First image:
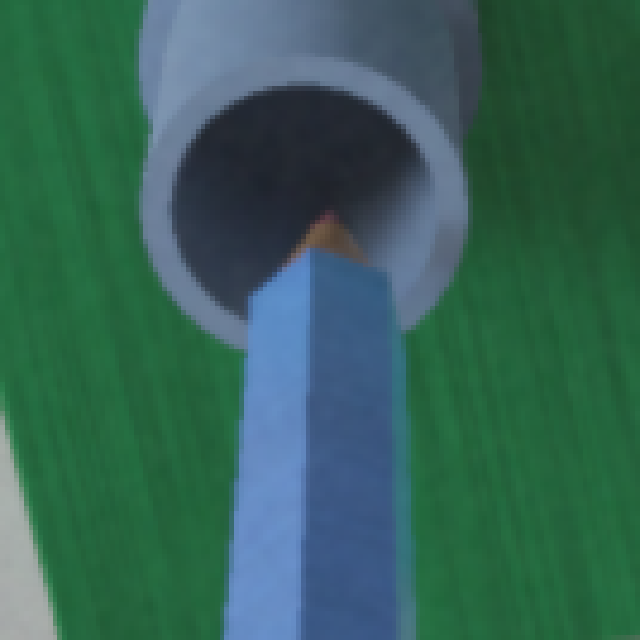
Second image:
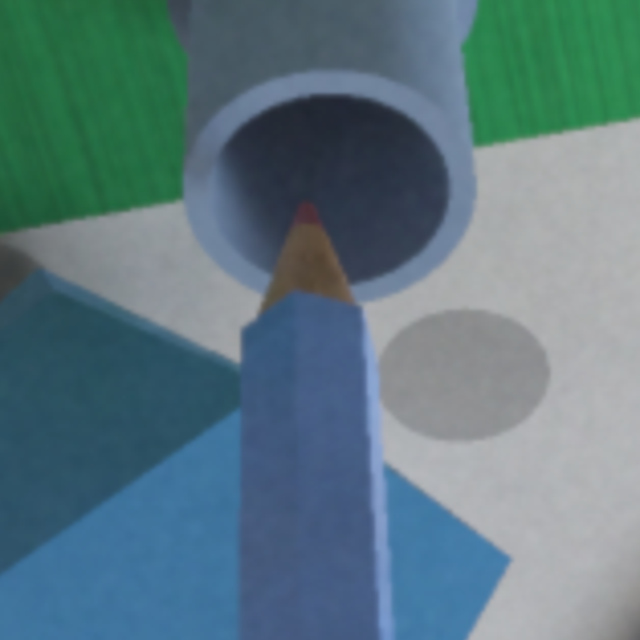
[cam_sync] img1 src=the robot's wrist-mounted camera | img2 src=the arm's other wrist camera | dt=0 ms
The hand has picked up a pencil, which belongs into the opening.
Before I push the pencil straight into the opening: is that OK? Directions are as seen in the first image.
Yes. It's lined up and straight, so slide it straight in.
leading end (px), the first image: [330, 220]
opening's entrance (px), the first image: [303, 210]
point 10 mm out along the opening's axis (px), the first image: [301, 275]
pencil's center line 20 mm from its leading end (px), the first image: [327, 361]
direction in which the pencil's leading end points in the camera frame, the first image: [0.06, -0.20, 0.98]
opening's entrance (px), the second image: [329, 192]
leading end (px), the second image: [306, 207]
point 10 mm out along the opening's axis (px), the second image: [333, 282]
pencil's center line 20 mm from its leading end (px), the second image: [310, 399]
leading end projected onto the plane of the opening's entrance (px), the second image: [305, 193]
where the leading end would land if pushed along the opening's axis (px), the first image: [330, 209]

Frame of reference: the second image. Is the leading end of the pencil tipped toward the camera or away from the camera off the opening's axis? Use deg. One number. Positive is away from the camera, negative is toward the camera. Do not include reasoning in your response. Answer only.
0

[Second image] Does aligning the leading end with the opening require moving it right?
yes

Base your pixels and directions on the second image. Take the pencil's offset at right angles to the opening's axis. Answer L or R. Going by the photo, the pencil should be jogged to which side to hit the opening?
R
